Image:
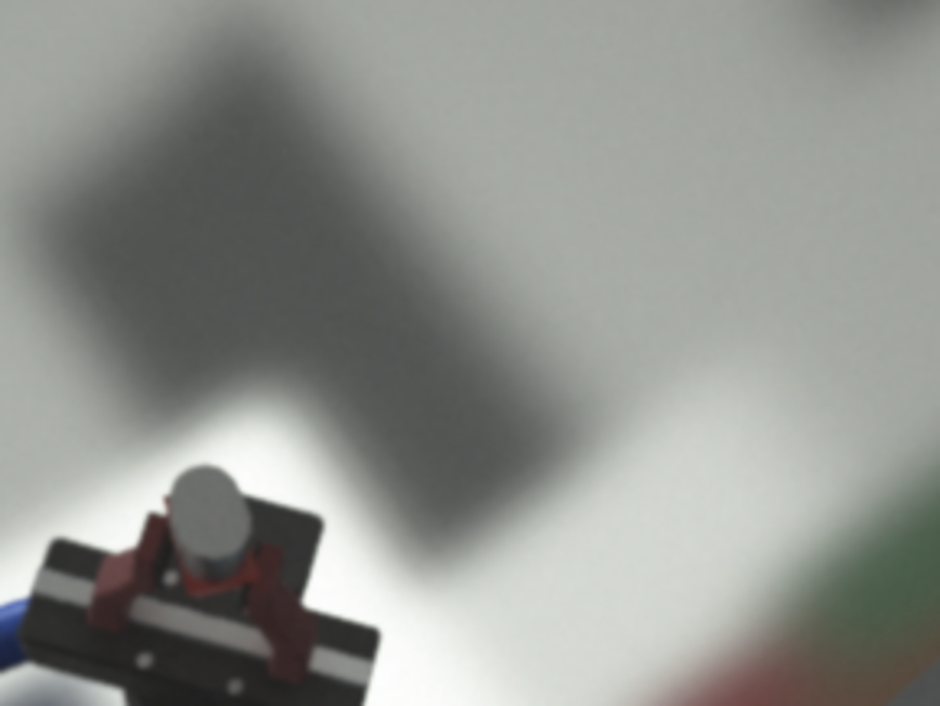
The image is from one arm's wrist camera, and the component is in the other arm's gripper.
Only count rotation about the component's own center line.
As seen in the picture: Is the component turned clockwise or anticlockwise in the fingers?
anticlockwise
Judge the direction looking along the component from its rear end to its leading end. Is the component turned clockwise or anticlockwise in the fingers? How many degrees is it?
30° clockwise
